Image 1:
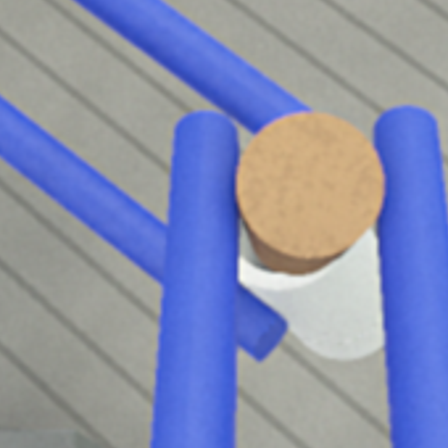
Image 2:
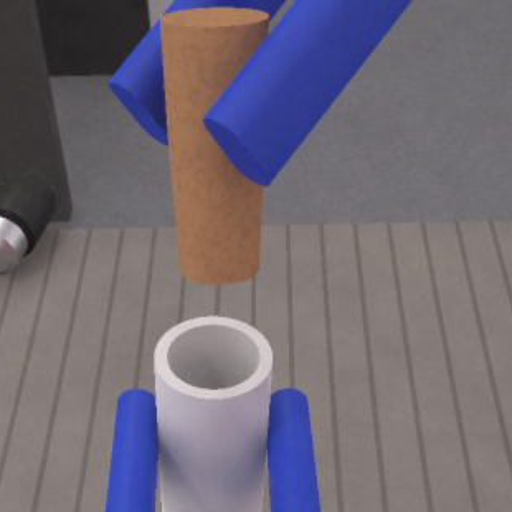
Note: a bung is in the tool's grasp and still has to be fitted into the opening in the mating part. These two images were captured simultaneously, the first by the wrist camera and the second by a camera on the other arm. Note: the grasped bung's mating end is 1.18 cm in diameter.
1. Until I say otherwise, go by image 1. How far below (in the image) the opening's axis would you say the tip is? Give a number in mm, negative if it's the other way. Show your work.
Tip at (296, 227), opening at (282, 219)
Gap along the axis ≈ 10.7 mm
Pushed straight in, it lands at (315, 252)
Its miss has a component of 34.5 px down in the image
Scale that way ≈ 8.66 px/mm
Offset = 34.5 / 8.66 = 4.0 mm
Answer: 4.0
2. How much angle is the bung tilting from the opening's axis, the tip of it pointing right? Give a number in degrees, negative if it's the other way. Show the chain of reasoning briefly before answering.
Tip at (296, 227)
30 mm back along its center line: (309, 186)
If it were straight, that would be at (230, 138)
The difference has a component of 77.0 px right
At about 11.36 px/mm, that's 77.0 / 11.36 = 6.8 mm
Its back end leans asin(6.8 / 30) = 13° that way, so its tip points left
Answer: -13
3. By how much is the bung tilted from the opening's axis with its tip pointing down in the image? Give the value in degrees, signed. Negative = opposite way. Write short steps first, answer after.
Tip at (296, 227)
30 mm back along its center line: (309, 186)
If it were straight, that would be at (230, 138)
The difference has a component of 49.0 px down in the image
At about 11.05 px/mm, that's 49.0 / 11.05 = 4.4 mm
Its back end leans asin(4.4 / 30) = 8° that way, so its tip points up in the image
Answer: -8
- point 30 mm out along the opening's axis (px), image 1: (218, 136)
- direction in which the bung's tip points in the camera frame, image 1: [-0.02, 0.18, 0.98]
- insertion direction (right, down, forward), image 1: [0.21, 0.31, 0.93]
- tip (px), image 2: (219, 268)
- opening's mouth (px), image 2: (213, 356)
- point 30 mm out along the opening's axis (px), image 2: (215, 164)
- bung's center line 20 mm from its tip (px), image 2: (216, 114)
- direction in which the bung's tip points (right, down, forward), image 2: [0.03, 0.86, 0.51]
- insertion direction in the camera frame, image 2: [0.00, 0.69, 0.72]
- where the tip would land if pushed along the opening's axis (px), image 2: (218, 328)
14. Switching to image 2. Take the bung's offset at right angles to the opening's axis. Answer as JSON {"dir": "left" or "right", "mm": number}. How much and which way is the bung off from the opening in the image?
{"dir": "right", "mm": 0.7}
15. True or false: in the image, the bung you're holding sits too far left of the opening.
False
